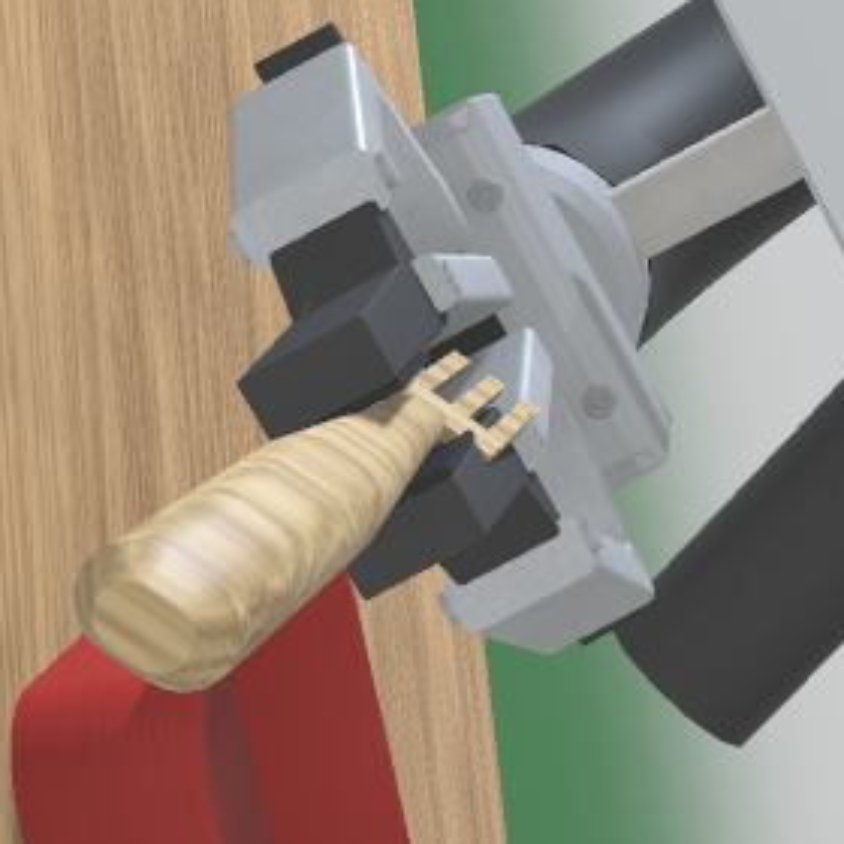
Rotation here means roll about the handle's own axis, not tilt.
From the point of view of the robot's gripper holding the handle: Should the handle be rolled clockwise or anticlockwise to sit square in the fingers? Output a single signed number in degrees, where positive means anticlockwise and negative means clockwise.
28.0
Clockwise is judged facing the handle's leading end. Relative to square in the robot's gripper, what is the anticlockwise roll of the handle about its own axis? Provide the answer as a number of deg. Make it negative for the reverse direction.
28.0
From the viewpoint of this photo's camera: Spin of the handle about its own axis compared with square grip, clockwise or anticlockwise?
Anticlockwise
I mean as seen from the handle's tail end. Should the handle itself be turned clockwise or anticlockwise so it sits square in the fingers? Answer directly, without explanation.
Anticlockwise
